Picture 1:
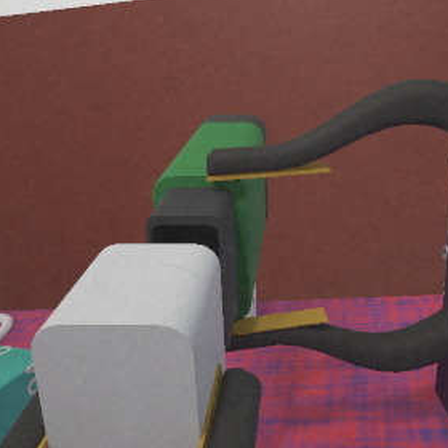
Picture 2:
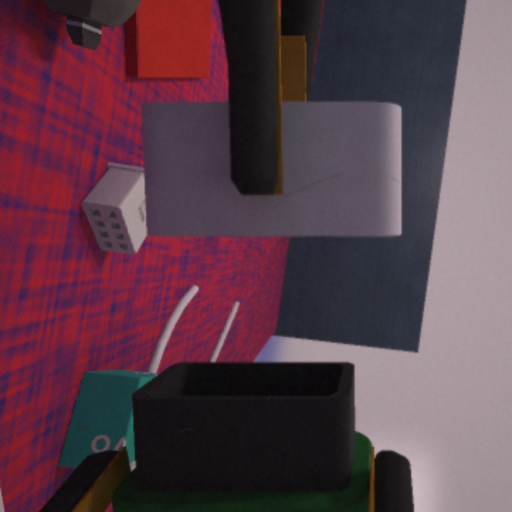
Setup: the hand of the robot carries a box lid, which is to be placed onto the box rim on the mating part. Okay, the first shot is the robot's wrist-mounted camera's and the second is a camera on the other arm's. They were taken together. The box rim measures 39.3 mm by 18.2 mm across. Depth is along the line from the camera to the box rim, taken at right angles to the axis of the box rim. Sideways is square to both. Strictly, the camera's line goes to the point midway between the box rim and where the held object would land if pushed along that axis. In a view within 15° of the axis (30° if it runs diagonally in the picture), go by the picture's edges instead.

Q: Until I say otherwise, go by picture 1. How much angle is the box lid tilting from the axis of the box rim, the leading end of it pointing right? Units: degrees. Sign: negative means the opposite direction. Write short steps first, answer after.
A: Leading end at [166, 347]
20 mm back along its center line: [127, 446]
If it were straight, that would be at [127, 446]
The difference has a component of 0.0 px right
At about 7.05 px/mm, that's 0.0 / 7.05 = 0.0 mm
Its tail end leans asin(0.0 / 20) = 0° that way
Answer: 0

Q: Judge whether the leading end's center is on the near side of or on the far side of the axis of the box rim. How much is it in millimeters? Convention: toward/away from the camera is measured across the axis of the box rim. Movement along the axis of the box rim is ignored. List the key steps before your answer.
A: Picture 1: leading end at [166, 347], box rim at [188, 289]
Picture 2: leading end at [284, 233], box rim at [252, 378]
Let g be the gap along the axis, d the offset away from picture 1's camera, and s the offset to the right in picture 1
s ≈ 0.1 mm
In picture 1 it looks 10.5 mm out along the axis: 0.59 g + 0.8 d = 10.5
In picture 2 it looks 24.8 mm out along the axis: 0.93 g + 0.23 d - 0.28 s = 24.8
Solving: g = 28.7 mm, d = -8.0 mm
Answer: Near side, 8.0 mm

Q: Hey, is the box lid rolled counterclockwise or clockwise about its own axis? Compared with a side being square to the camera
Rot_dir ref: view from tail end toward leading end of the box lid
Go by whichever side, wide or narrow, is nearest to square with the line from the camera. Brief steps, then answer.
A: Across its leading end, its midline runs from [108, 346] to [224, 347]
Square to the camera, that would run from [110, 328] to [221, 365]
So it's rolled about 22° counterclockwise
Answer: Counterclockwise

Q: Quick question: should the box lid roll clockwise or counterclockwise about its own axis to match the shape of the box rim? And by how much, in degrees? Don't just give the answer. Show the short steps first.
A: Across its leading end, its midline runs from [108, 346] to [224, 347]
Matched to the box rim, that would run from [108, 346] to [224, 347]
So it's rolled about 0°
Answer: 0°

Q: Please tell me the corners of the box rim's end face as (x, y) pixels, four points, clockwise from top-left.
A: [144, 215], [222, 215], [229, 355], [158, 355]

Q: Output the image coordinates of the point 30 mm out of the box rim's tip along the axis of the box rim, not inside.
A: [150, 385]

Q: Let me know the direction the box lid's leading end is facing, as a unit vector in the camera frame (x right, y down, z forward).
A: [0.00, -0.27, 0.96]

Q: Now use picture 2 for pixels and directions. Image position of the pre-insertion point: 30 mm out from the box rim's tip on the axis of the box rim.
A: [249, 225]

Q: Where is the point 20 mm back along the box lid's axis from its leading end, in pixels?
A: [282, 122]

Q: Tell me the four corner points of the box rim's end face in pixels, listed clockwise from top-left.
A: [125, 398], [175, 361], [355, 361], [349, 398]

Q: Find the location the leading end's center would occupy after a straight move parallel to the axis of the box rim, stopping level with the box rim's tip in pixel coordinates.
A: [287, 385]

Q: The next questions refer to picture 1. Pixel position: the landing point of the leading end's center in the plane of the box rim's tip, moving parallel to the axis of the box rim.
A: [199, 262]

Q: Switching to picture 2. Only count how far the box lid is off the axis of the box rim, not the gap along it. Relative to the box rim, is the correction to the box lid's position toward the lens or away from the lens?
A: Away from the lens

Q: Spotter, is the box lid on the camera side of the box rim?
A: Yes
